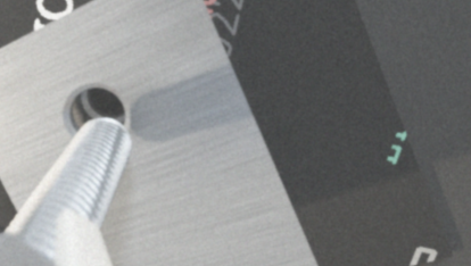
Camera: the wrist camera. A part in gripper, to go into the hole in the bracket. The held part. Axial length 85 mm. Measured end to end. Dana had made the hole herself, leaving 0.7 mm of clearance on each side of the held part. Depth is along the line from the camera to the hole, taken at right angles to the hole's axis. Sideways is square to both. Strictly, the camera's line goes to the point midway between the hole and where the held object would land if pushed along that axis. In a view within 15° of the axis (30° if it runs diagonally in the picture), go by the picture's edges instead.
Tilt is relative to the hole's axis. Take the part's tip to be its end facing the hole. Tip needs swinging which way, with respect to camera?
Away from the camera.
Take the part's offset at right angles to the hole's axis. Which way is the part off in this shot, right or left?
It's off to the right.
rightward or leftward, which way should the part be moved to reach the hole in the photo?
leftward
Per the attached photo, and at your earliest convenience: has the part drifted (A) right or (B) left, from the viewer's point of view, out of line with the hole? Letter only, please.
A
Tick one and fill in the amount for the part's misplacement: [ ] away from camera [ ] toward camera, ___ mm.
Away from camera, 2 mm
